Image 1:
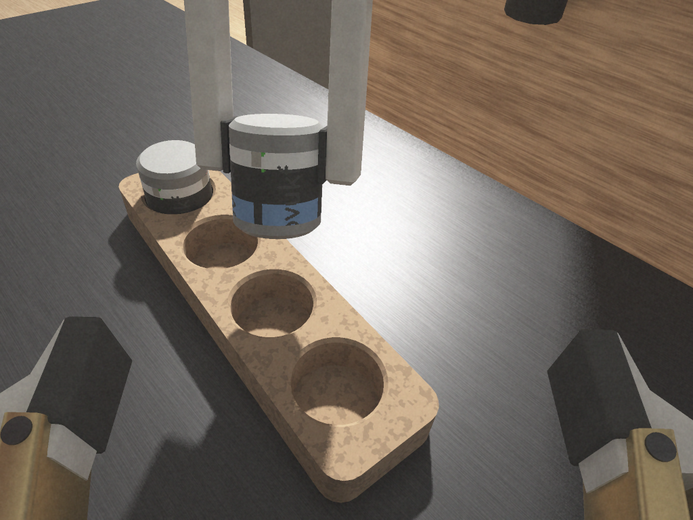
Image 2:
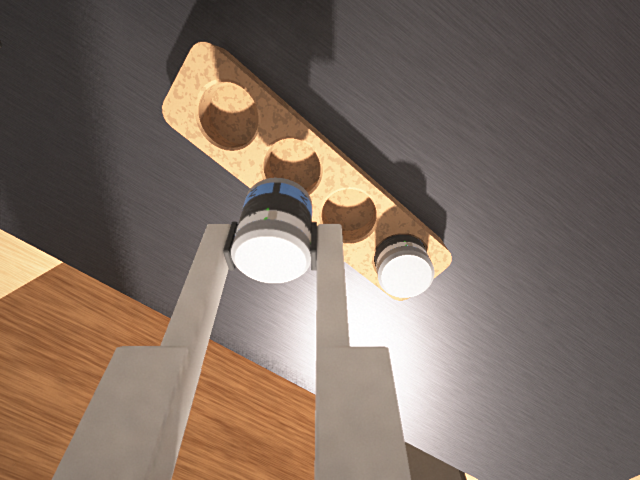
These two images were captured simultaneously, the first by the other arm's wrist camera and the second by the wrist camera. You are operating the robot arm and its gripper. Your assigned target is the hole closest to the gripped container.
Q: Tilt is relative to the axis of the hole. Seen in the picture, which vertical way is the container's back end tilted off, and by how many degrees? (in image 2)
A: Down, 20°

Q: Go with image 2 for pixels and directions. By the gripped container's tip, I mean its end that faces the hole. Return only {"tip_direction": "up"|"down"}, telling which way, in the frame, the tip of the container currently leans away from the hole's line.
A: {"tip_direction": "up"}

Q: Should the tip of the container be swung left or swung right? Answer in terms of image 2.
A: It should be swung right.

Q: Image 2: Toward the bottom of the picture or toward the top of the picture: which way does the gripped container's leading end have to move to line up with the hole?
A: up

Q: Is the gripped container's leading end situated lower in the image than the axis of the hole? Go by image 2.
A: yes
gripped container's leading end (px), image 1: (277, 224)
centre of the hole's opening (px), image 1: (272, 301)
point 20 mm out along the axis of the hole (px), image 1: (269, 267)
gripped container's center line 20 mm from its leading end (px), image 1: (277, 172)
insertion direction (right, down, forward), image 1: [-0.05, 0.70, 0.71]
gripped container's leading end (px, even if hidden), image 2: (279, 203)
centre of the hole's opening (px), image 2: (291, 169)
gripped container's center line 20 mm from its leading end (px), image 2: (275, 231)
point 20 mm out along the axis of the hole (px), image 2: (284, 177)
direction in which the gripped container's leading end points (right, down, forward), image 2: [0.00, -0.71, 0.71]
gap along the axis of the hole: 34 mm
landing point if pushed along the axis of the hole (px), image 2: (291, 185)
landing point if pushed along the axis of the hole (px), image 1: (280, 285)

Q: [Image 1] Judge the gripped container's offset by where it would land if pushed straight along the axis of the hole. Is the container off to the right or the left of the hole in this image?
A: The right

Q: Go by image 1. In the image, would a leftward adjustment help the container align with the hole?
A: Yes

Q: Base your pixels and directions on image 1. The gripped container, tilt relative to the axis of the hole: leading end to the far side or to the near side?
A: near side

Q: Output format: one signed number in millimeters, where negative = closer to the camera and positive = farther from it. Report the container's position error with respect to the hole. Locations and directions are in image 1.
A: 9

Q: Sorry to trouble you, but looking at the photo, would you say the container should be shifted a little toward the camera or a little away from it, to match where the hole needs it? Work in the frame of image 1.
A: toward
